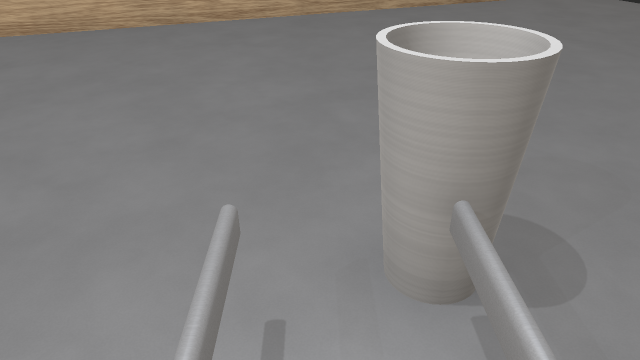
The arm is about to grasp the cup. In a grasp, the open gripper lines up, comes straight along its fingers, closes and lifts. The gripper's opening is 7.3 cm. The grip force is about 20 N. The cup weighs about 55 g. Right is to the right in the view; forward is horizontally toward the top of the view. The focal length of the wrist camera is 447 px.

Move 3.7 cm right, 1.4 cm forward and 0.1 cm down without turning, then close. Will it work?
No
